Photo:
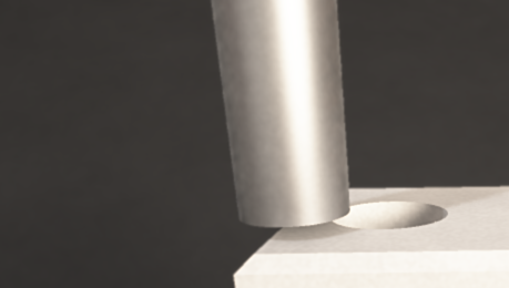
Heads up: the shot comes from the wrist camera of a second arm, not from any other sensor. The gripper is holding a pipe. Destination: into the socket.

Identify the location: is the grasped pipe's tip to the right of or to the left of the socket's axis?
left

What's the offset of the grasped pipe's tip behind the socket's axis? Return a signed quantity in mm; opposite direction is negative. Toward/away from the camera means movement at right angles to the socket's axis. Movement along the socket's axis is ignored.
-5.7

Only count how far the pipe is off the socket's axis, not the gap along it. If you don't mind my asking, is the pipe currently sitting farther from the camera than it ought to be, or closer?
closer

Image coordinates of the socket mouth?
(389, 214)

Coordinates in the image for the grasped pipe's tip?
(296, 213)

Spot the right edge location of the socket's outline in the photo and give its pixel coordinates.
(447, 210)

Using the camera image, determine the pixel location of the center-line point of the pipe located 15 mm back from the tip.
(285, 106)

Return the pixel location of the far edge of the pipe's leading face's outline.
(299, 202)

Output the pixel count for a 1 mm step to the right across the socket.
6.3

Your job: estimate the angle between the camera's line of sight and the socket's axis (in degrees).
76.6°

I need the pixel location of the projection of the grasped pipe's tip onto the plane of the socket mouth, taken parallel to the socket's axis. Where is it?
(297, 228)

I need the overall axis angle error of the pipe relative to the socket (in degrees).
0.0°
